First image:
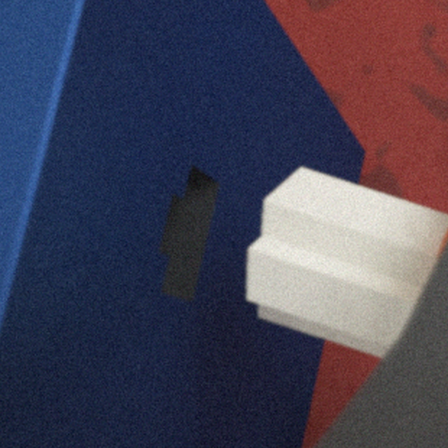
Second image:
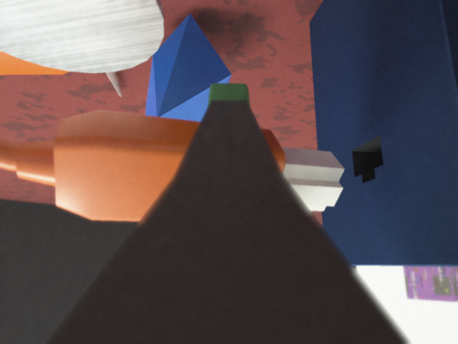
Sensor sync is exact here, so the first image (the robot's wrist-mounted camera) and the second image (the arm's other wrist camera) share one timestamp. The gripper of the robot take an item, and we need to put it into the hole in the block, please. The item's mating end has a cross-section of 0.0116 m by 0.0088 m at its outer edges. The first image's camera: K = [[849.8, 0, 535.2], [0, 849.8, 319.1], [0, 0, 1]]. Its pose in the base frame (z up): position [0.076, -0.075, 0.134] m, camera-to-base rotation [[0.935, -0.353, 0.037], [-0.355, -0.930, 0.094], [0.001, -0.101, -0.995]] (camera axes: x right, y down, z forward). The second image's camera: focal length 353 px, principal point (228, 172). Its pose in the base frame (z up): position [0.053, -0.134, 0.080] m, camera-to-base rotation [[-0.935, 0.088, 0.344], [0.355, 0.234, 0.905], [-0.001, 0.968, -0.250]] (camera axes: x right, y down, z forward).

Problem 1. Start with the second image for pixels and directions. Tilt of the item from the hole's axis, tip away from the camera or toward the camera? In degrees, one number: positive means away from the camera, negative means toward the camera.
7
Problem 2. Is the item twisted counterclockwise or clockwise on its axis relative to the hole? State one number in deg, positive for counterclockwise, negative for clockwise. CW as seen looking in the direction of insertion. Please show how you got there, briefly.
Across its tip, its midline runs from (318, 201) to (338, 160)
Matched to the hole, that would run from (314, 186) to (344, 175)
So it's rolled about 41° counterclockwise
So: 41
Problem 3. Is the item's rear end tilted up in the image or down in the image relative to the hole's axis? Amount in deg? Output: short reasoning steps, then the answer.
Tip at (328, 181)
50 mm back along its center line: (88, 165)
If it were straight, that would be at (92, 170)
The difference has a component of 6.8 px up in the image
At about 5.3 px/mm, that's 6.8 / 5.3 = 1.3 mm
Its rear end leans asin(1.3 / 50) = 1° that way, so its tip points down in the image
So: Up, 1 degree
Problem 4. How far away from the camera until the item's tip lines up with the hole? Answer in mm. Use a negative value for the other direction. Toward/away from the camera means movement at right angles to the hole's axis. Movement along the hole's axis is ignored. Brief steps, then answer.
The second image: tip at (328, 181), hole at (366, 157)
The first image: tip at (277, 242), hole at (191, 235)
Let g be the gap along the axis, d the offset away from the second image's camera, and s the offset downward in the second image
s ≈ 6.0 mm
In the second image it looks 7.5 mm out along the axis: 0.85 g + 0.52 d - 0.02 s = 7.5
In the first image it looks -0.8 mm across the axis (down is positive): -0.92 d - 0.39 s = -0.8
Solving: g = 10.0 mm, d = -1.7 mm
So: 1.7
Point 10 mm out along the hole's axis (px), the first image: (297, 255)
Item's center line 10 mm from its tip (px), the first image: (387, 277)
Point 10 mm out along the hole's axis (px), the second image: (326, 154)
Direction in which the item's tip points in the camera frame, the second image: [0.95, 0.07, 0.30]
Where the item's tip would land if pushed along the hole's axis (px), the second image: (369, 183)
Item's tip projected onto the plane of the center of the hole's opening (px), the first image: (162, 220)
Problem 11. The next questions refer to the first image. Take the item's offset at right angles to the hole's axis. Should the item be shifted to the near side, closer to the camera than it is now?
No
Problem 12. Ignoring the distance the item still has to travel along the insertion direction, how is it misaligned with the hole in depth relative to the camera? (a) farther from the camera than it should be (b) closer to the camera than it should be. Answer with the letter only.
b
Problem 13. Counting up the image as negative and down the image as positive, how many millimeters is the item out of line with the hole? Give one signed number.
-0.8 mm
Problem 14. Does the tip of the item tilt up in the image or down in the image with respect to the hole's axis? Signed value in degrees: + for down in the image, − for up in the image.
-7
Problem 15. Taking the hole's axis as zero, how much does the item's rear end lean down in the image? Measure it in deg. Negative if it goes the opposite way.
7
